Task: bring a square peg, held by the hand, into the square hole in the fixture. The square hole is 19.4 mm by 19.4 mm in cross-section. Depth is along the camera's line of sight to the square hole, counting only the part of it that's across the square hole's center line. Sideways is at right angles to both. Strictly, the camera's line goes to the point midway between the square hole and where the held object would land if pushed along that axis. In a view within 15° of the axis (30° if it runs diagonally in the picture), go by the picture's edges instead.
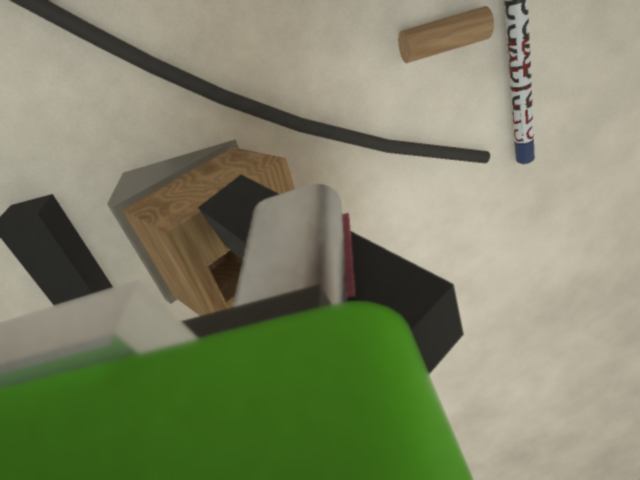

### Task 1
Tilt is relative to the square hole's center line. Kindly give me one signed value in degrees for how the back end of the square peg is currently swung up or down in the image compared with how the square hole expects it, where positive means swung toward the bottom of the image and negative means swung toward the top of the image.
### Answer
+8°

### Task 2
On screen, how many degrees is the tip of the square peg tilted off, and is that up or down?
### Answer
8°, up

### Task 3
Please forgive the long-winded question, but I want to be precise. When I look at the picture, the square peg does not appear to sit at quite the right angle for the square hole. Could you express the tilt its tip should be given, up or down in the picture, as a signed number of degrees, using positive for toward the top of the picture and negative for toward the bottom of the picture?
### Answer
-8°

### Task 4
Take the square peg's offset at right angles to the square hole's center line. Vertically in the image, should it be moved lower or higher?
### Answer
Lower

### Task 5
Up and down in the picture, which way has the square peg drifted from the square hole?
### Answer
Up

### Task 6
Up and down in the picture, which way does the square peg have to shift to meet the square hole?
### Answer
Down

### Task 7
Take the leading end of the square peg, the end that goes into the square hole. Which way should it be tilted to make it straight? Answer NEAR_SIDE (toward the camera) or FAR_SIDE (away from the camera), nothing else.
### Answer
NEAR_SIDE

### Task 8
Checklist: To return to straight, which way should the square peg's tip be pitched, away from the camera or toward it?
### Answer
The tip should be pitched 3° toward the camera.

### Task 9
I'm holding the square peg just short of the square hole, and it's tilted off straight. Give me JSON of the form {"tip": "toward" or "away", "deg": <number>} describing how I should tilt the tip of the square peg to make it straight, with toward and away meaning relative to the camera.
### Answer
{"tip": "toward", "deg": 3}

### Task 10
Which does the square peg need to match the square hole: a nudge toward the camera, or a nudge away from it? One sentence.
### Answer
It needs a nudge away from the camera.

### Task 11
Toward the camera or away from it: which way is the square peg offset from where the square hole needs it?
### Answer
Toward

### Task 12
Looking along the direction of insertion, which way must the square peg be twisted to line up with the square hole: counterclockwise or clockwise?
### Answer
clockwise

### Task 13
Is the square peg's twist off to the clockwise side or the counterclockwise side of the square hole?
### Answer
counterclockwise
